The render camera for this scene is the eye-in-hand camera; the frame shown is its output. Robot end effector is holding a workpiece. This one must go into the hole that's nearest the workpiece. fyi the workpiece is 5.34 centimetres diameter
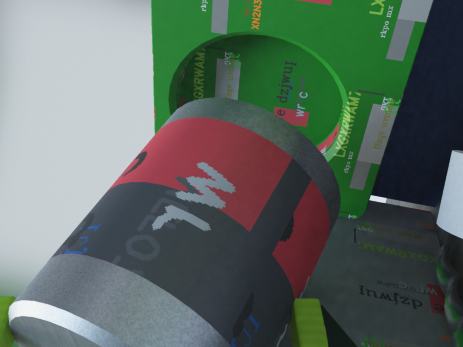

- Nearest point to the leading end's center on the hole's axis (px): (238, 176)
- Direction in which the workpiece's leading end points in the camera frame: [0.47, -0.64, 0.61]
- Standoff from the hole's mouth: 31 mm
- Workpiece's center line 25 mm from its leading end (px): (207, 237)
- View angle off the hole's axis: 37°

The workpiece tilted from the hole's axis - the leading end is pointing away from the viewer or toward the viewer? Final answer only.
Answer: Toward

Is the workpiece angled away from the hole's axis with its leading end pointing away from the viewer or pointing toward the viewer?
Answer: Toward

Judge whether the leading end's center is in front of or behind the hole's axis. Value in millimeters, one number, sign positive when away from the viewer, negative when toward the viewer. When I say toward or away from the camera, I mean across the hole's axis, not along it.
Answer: -3

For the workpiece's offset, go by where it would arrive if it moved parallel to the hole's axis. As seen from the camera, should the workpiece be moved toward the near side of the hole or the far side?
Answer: far
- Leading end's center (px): (249, 171)
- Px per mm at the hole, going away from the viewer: 2.5

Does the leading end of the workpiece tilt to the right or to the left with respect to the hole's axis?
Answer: Right

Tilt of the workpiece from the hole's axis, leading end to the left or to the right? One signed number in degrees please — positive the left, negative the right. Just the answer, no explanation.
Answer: -14
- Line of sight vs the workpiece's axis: 52°
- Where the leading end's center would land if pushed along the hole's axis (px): (266, 109)
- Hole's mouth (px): (256, 114)
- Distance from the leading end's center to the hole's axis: 4 mm
